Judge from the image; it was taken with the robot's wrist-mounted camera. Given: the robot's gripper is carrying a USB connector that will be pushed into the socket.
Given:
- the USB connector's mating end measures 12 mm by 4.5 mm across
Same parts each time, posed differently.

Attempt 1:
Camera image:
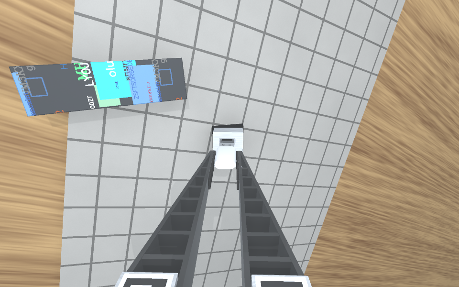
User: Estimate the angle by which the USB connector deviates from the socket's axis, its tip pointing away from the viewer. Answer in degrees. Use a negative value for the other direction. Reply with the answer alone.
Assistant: 0
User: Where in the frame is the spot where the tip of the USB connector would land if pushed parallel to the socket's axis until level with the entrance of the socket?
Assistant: (227, 141)

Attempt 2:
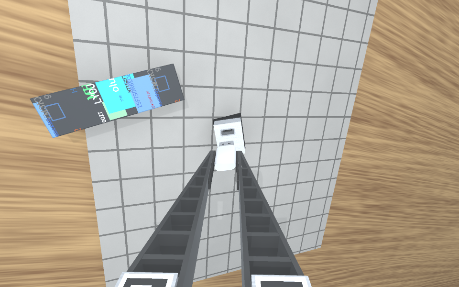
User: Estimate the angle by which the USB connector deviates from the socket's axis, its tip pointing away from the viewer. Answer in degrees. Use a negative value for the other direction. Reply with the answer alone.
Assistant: 0
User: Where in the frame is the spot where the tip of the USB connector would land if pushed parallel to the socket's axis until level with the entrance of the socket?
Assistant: (227, 132)

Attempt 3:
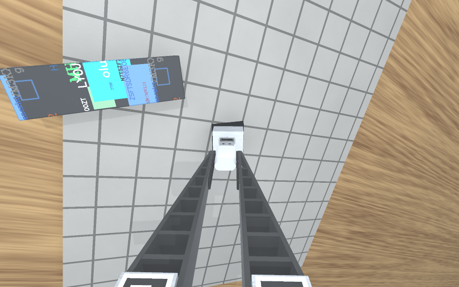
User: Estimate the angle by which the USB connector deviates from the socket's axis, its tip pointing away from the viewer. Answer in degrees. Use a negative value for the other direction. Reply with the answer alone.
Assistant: 0
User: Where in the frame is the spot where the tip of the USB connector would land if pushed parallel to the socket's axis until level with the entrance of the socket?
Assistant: (227, 141)

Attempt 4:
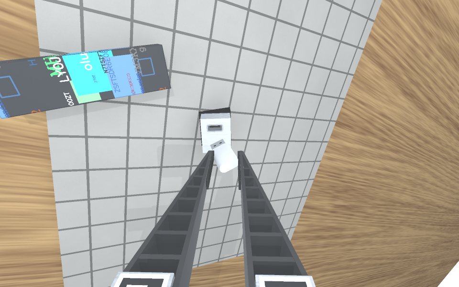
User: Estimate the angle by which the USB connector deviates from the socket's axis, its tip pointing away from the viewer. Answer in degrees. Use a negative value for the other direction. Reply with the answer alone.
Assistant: 5
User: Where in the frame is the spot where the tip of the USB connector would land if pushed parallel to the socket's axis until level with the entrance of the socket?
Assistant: (217, 136)

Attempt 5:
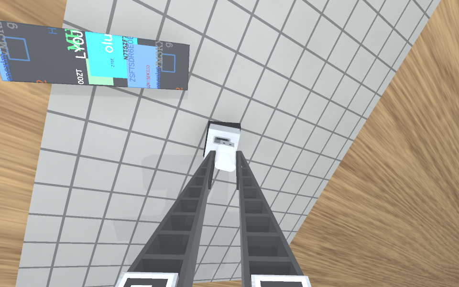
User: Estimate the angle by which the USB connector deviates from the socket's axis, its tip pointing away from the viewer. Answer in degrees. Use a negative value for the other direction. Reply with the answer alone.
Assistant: 0
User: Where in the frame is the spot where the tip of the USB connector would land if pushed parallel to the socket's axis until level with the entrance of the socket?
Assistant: (226, 143)
